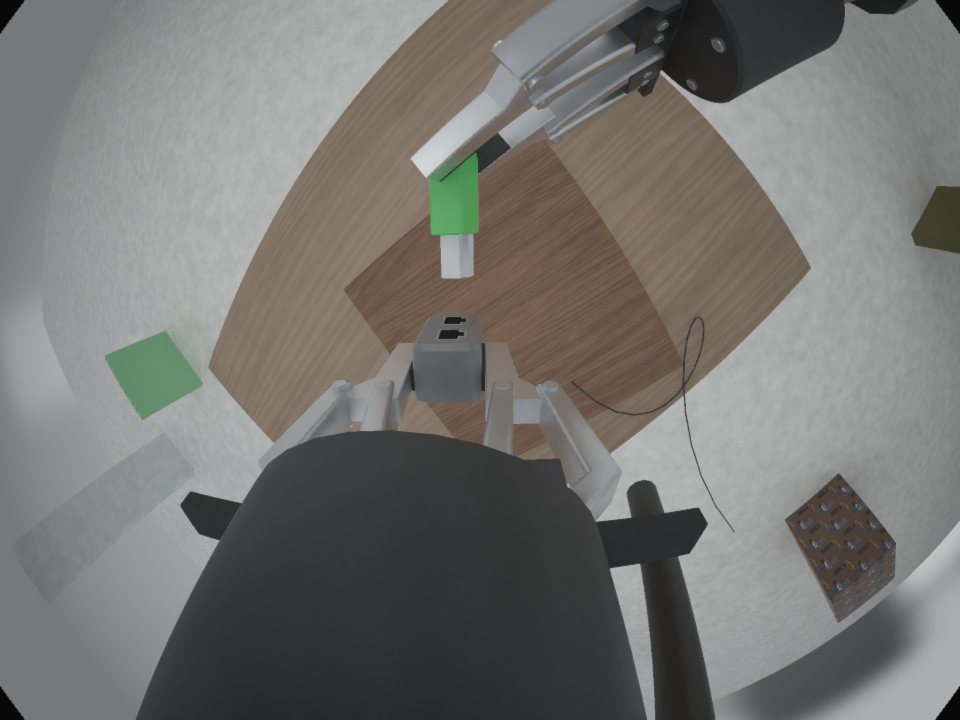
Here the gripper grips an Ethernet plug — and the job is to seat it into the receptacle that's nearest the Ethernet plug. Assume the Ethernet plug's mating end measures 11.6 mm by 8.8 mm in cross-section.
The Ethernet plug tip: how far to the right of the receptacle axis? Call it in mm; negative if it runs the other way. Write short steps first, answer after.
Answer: Tip at [456, 276], receptacle at [448, 334]
Gap along the axis ≈ 21.3 mm
Pushed straight in, it lands at [457, 333]
Its miss has a component of 8.8 px right
Scale that way ≈ 2.72 px/mm
Offset = 8.8 / 2.72 = 3.2 mm
Final answer: 3.2

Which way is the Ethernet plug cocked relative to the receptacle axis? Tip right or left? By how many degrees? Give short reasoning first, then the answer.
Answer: Tip at [456, 276]
30 mm back along its center line: [454, 191]
If it were straight, that would be at [456, 191]
The difference has a component of 1.0 px left
At about 2.93 px/mm, that's 1.0 / 2.93 = 0.3 mm
Its back end leans asin(0.3 / 30) = 1° that way, so its tip points right
Final answer: 1° right

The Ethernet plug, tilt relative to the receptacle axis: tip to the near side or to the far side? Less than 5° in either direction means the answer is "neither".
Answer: neither

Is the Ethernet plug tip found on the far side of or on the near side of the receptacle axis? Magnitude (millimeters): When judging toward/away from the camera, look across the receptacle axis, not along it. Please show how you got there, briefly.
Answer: Tip at [456, 276], receptacle at [448, 334]
Gap along the axis ≈ 21.3 mm
Pushed straight in, it lands at [457, 333]
Its miss has a component of 0.2 px to the far side
Scale that way ≈ 0.77 px/mm
Offset = 0.2 / 0.77 = 0.3 mm
Final answer: 0.3 mm to the far side

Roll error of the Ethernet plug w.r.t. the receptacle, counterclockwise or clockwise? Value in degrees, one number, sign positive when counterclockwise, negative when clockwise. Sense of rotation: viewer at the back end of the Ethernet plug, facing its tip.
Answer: -17
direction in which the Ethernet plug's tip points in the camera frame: [0.01, 0.93, 0.37]
